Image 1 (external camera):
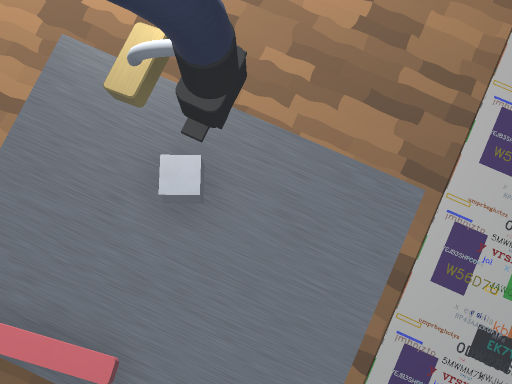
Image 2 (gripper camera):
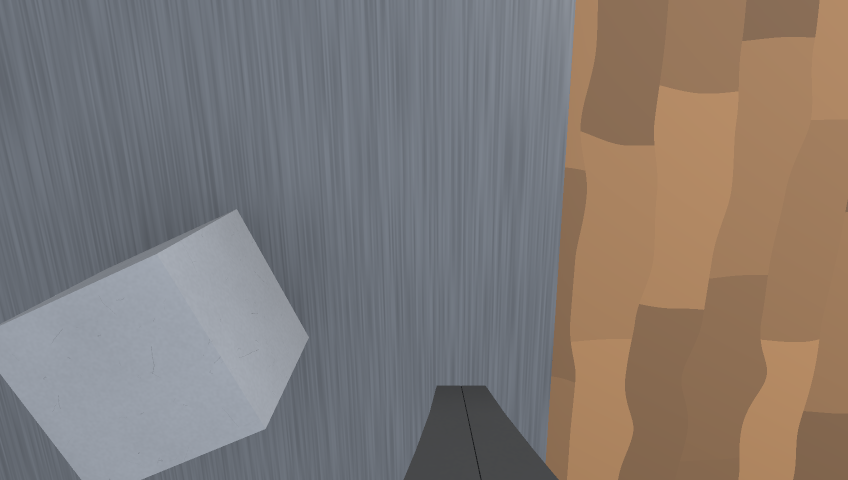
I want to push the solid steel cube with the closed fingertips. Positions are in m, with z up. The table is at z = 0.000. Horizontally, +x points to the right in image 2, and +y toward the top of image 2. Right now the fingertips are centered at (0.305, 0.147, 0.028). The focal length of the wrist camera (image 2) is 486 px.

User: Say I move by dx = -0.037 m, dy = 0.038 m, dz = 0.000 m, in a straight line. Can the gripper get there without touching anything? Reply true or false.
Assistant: true

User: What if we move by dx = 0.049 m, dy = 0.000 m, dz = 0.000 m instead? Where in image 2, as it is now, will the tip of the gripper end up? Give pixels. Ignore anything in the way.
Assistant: (671, 395)

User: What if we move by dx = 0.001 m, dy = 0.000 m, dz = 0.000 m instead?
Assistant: (466, 397)

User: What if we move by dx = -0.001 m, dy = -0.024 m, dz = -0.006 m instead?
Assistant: (453, 467)
